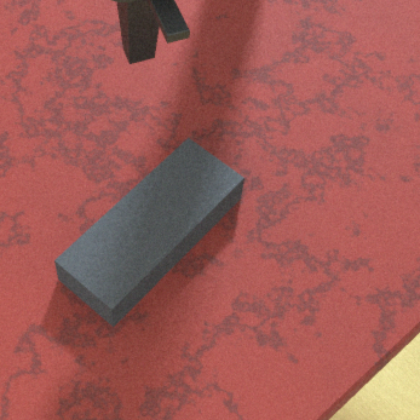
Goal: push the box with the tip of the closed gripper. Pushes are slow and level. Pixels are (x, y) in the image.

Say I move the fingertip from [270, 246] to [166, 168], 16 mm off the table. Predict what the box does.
It slides, and turns counterclockwise by about 40° (seen from above).

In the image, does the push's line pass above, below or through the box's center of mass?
Above it

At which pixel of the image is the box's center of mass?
[152, 227]

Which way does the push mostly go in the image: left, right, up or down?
left
